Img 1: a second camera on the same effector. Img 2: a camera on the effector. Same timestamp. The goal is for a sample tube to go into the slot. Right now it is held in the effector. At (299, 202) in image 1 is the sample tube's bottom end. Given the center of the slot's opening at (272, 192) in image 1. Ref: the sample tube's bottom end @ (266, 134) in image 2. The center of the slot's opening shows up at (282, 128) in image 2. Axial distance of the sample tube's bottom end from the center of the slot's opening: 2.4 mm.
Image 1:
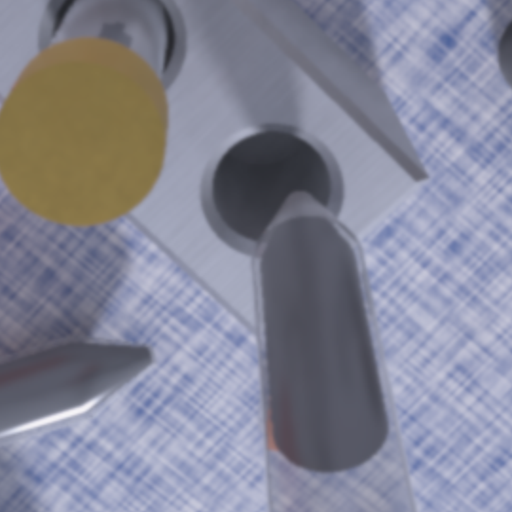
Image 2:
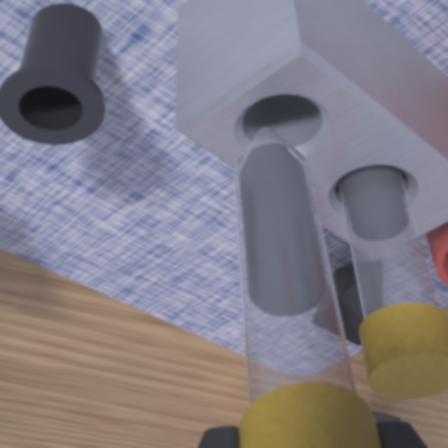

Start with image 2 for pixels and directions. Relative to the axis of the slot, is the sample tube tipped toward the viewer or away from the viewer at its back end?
toward

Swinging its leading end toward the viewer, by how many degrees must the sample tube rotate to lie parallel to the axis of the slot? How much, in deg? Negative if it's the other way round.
+13

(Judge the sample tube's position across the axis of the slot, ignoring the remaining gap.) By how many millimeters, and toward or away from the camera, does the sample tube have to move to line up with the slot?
1 mm away from the camera.

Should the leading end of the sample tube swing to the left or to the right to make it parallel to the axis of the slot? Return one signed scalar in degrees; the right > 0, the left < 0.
+1
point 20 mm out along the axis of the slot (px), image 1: (279, 244)
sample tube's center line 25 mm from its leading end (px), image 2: (275, 203)
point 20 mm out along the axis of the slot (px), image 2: (291, 195)
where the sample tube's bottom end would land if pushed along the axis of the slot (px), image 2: (265, 126)
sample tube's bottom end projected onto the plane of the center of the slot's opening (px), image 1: (298, 196)

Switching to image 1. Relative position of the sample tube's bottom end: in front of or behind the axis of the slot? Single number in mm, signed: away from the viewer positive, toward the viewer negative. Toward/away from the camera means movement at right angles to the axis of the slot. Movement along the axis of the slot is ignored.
+1
